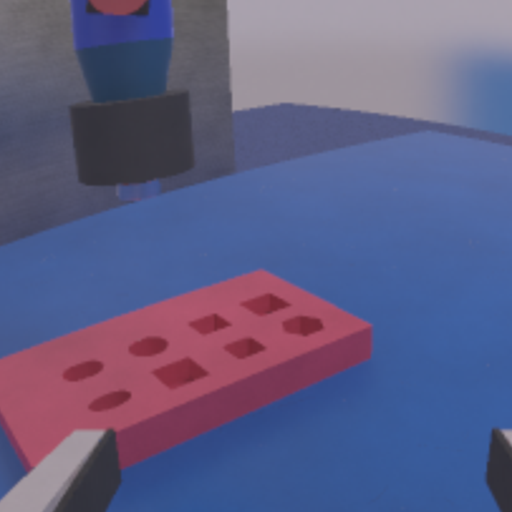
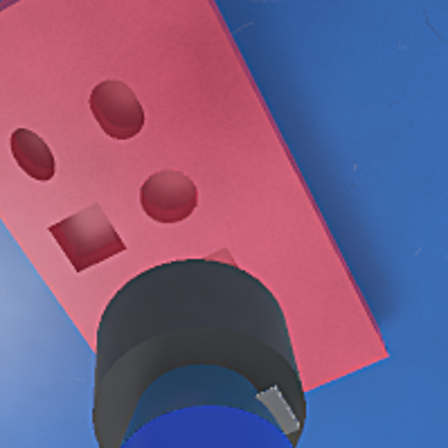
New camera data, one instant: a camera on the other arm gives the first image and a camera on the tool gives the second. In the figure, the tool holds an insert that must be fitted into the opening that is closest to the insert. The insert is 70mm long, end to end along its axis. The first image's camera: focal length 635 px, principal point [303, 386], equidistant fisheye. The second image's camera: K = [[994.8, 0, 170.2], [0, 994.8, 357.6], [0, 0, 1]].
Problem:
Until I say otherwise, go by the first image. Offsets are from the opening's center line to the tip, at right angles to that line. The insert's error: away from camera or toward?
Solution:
Away from the camera.
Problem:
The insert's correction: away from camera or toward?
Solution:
Toward the camera.
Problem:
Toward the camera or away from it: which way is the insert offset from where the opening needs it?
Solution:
Away
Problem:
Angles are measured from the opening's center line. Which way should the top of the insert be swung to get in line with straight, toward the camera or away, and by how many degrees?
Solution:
Toward the camera, 2°
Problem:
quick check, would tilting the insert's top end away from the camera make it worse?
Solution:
yes
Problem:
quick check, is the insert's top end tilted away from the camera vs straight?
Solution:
yes
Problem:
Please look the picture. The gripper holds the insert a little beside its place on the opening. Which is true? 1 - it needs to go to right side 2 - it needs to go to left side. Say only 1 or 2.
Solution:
2
